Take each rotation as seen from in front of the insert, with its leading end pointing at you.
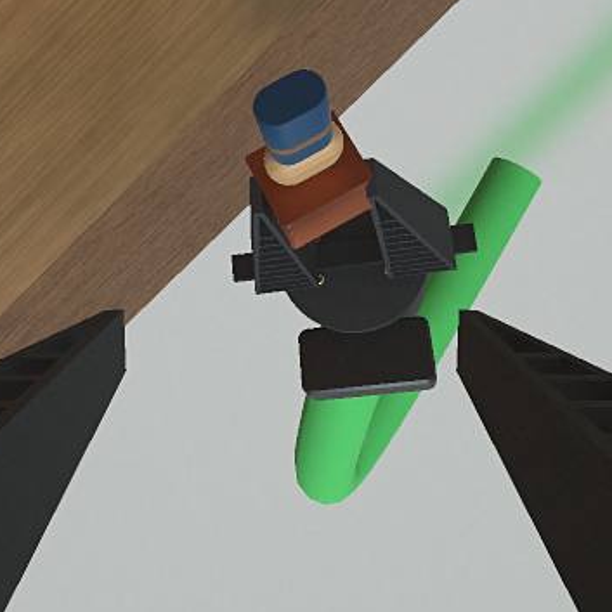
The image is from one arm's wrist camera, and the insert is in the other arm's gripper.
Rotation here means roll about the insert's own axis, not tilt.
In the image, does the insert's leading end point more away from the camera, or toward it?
Toward

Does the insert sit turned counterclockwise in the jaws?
Yes
